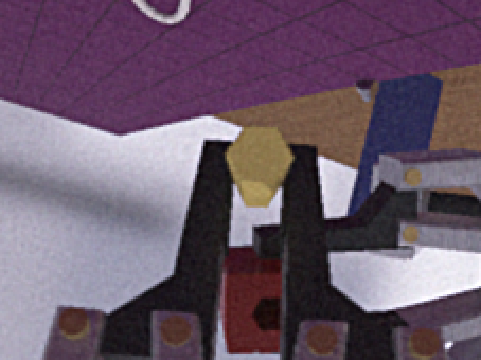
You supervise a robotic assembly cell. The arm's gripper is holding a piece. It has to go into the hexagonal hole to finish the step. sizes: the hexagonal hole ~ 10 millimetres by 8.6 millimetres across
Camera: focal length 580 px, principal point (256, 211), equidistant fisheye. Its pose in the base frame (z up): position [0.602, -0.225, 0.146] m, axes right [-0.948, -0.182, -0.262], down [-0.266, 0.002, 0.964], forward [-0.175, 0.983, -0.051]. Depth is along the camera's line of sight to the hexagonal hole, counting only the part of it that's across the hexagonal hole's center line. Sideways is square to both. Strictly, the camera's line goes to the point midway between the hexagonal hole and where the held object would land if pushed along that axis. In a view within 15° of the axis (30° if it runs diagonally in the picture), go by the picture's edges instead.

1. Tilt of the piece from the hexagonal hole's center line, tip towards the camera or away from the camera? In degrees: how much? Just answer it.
Away, 17°

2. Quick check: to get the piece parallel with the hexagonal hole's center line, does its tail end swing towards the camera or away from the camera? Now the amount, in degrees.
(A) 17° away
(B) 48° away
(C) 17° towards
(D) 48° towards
A

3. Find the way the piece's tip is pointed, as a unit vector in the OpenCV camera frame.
[0.00, 0.06, 1.00]

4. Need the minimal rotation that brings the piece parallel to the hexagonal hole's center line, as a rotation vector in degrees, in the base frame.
[-13, -2, -11]

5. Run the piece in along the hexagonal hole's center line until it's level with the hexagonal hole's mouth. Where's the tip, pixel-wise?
(256, 187)

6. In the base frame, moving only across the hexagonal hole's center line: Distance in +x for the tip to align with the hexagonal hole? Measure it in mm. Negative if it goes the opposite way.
-13

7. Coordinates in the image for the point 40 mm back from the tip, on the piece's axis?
(259, 162)

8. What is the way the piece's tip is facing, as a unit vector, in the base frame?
[-0.19, 0.98, 0.01]

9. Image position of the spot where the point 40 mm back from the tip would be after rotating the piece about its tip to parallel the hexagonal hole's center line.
(289, 233)

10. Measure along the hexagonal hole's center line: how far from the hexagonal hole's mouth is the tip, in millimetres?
2 mm

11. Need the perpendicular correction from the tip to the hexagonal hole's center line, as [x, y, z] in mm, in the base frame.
[-12.5, 6.2, 27.6]

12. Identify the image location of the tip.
(257, 189)

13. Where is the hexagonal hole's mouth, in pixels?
(271, 314)

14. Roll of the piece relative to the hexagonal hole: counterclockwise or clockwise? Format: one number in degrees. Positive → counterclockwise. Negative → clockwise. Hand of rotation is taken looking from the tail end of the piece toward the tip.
-4

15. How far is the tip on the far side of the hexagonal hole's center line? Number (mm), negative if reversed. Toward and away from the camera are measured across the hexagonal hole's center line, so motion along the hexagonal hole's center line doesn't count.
-29

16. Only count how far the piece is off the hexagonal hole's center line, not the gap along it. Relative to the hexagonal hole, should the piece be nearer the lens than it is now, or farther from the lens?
Farther

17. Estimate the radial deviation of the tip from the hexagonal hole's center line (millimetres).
31 mm
